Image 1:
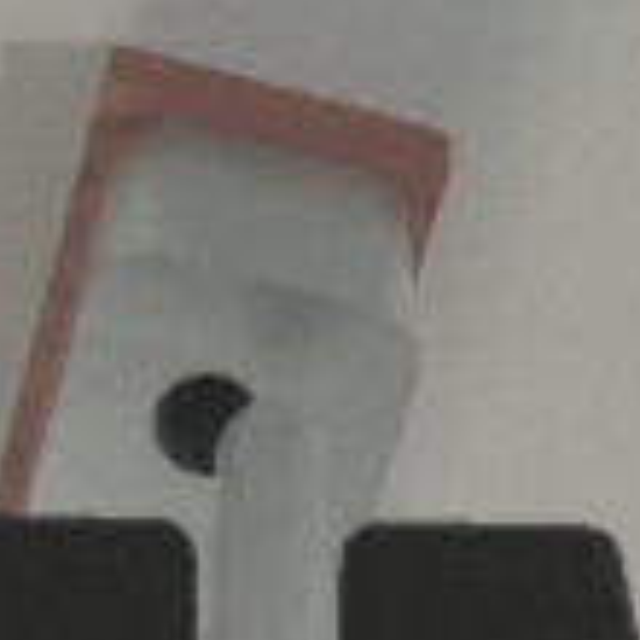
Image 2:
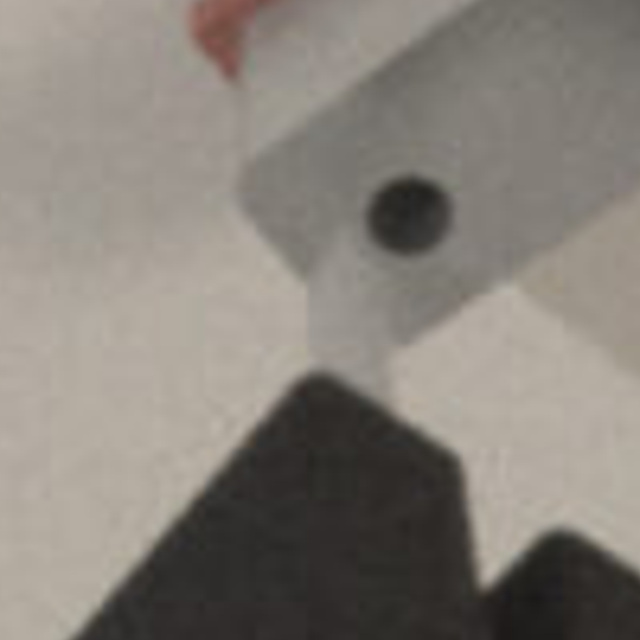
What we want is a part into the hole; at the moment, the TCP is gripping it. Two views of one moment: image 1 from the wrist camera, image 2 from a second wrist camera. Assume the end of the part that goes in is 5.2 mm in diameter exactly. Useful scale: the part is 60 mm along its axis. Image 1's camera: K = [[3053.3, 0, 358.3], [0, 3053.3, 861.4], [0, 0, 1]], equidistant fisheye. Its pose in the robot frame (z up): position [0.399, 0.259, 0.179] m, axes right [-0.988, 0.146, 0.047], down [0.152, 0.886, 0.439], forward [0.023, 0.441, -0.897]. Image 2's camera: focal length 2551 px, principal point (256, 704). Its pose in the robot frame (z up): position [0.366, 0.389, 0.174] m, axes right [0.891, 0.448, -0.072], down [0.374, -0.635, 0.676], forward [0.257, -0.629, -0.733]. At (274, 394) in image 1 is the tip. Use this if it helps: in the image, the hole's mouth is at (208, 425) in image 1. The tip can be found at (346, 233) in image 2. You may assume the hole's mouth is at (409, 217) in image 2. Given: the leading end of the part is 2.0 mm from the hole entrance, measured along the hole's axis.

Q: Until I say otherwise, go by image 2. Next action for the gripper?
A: Move the part 4 mm to the right. Then slide it straight in.
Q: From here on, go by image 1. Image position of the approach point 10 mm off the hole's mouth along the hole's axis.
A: (203, 506)
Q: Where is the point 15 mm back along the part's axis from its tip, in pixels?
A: (271, 510)
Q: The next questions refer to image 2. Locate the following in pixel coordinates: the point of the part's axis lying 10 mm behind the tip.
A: (349, 313)
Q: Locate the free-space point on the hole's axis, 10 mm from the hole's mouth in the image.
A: (418, 292)
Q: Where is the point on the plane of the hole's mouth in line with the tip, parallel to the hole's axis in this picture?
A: (344, 218)
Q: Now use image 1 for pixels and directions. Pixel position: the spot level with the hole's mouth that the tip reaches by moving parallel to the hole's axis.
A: (274, 379)
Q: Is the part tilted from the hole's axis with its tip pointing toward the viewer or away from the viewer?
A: Away
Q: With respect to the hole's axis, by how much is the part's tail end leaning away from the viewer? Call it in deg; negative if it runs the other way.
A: -2
